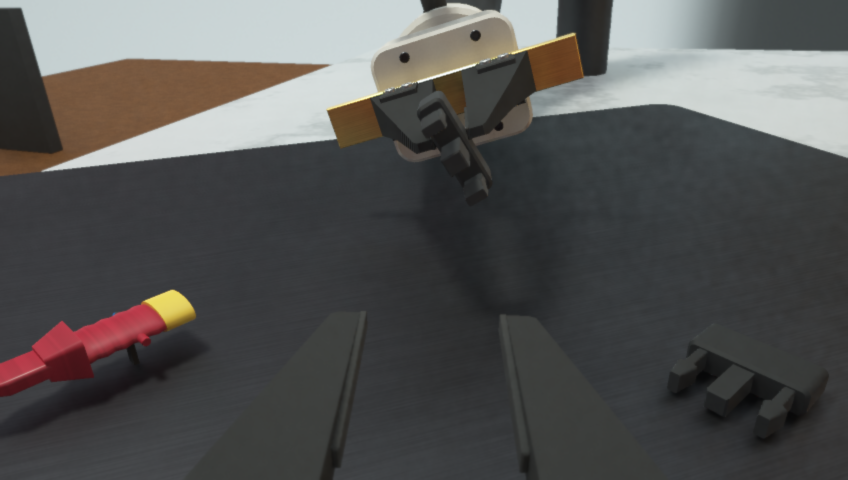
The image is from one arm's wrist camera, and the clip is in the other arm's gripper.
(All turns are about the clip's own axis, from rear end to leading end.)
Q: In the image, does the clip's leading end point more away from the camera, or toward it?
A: toward
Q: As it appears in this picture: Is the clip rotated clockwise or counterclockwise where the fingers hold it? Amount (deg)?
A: counterclockwise, 16°
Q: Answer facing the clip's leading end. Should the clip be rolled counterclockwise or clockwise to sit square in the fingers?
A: clockwise
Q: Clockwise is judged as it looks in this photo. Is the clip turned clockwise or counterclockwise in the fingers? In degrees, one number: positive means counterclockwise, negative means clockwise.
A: 16
